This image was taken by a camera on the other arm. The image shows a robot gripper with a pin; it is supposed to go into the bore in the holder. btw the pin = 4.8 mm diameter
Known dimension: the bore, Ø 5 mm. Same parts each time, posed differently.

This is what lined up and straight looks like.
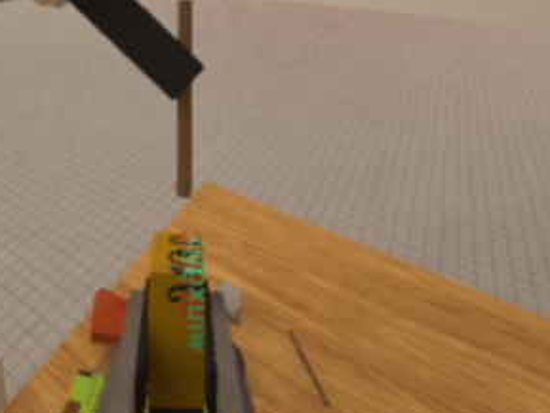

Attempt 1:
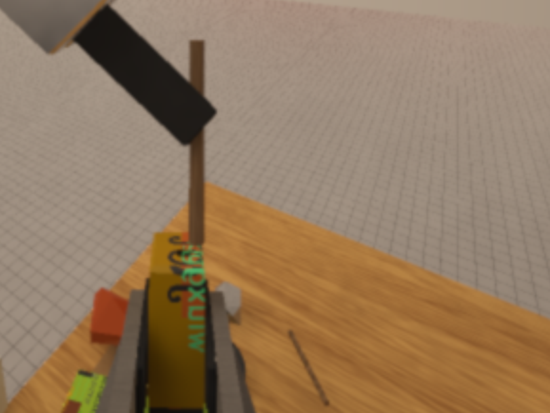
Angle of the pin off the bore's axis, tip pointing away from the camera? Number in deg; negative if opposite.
0

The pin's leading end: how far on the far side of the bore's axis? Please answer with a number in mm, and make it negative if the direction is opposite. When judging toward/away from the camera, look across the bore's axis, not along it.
-3.1

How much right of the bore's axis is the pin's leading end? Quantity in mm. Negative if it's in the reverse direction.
3.9
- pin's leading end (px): (196, 242)
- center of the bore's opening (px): (183, 253)

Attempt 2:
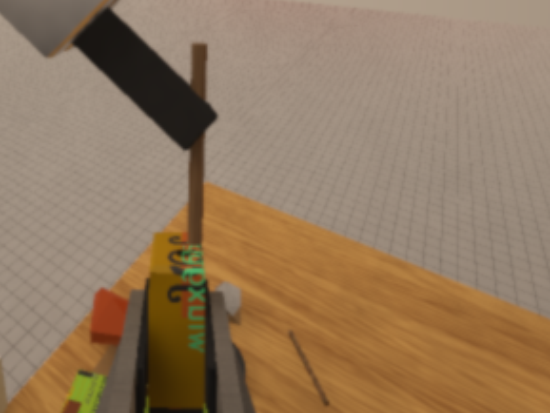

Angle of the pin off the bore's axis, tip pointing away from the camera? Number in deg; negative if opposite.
4

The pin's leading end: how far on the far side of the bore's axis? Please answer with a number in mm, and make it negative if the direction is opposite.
-0.9

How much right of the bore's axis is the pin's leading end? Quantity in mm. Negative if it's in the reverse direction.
3.4
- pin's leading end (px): (194, 240)
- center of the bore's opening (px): (183, 253)

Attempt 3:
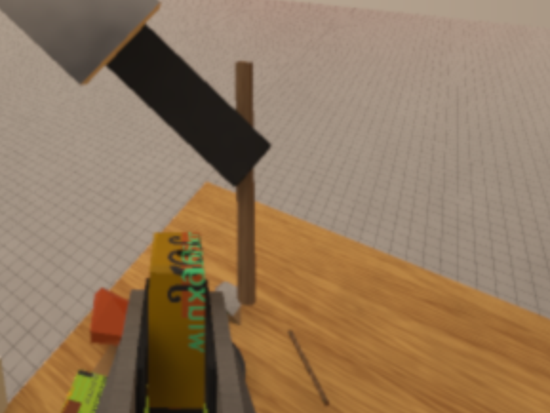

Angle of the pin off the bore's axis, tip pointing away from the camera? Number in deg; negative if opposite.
-3

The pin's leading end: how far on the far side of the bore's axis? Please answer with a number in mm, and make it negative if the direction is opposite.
-19.2

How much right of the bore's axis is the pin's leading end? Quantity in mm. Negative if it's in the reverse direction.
17.7
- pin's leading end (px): (246, 299)
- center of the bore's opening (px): (183, 253)

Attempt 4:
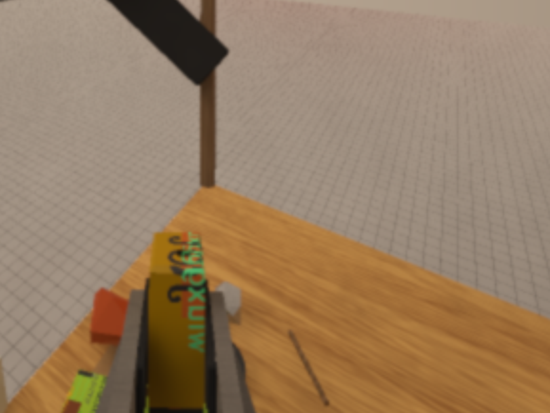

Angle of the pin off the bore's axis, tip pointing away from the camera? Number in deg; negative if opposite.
0

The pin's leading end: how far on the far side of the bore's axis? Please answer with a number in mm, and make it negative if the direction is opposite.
-4.5

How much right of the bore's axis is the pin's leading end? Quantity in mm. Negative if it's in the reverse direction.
7.2
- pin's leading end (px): (207, 184)
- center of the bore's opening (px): (183, 253)

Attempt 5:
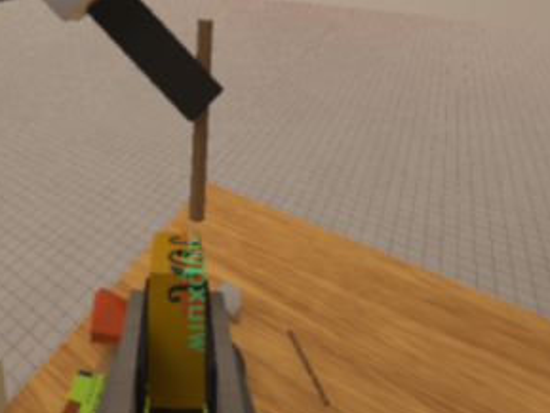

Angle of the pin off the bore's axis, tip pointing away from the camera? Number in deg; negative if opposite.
-1

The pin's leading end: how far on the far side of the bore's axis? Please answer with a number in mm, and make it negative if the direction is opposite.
-1.9

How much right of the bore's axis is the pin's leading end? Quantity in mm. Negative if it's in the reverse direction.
3.9
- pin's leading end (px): (196, 218)
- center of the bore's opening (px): (183, 253)

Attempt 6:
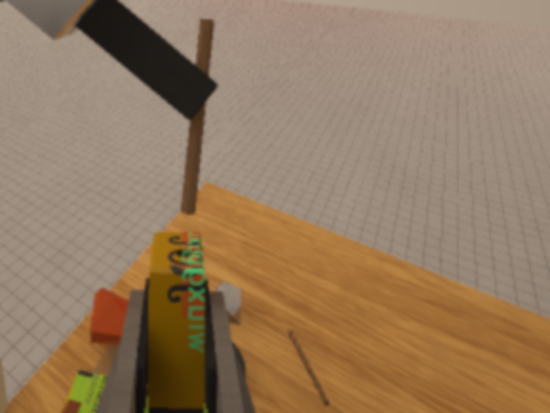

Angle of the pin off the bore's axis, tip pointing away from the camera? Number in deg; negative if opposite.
-1

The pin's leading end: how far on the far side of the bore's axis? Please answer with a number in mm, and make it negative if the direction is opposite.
1.7

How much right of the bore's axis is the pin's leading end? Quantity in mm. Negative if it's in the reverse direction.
1.2
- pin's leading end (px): (187, 211)
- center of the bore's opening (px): (183, 253)
